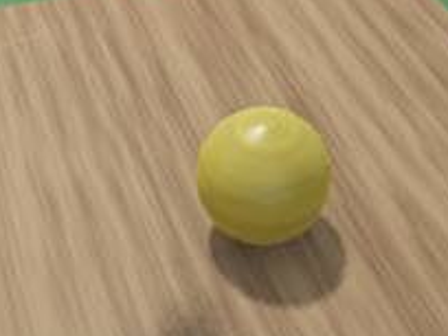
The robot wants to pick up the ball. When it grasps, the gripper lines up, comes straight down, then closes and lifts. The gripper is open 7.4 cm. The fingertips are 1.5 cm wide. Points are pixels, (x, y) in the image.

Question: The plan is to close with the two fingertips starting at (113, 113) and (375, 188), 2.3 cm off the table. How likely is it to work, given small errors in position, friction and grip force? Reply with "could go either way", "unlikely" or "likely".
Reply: could go either way
